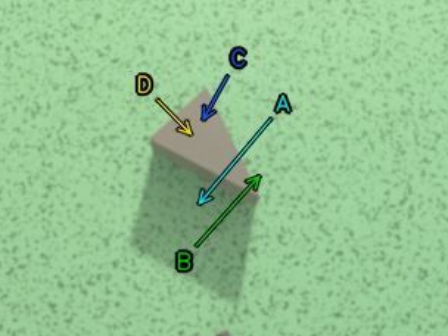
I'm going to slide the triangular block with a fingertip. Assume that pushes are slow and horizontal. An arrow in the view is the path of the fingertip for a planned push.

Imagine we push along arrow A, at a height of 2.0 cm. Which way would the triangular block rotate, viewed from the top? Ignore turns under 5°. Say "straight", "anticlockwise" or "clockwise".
clockwise
